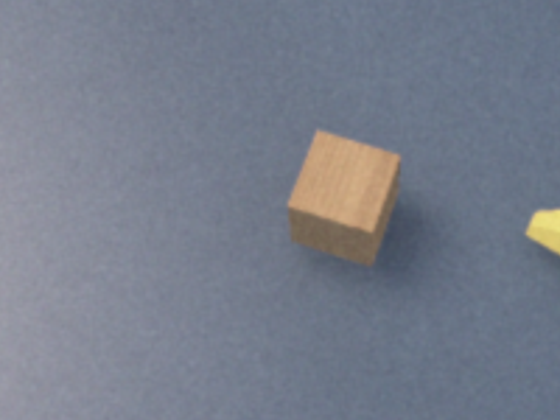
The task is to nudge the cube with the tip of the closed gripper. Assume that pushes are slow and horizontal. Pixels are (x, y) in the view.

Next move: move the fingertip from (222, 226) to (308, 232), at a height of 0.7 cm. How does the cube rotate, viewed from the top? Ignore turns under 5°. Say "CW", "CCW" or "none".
CCW
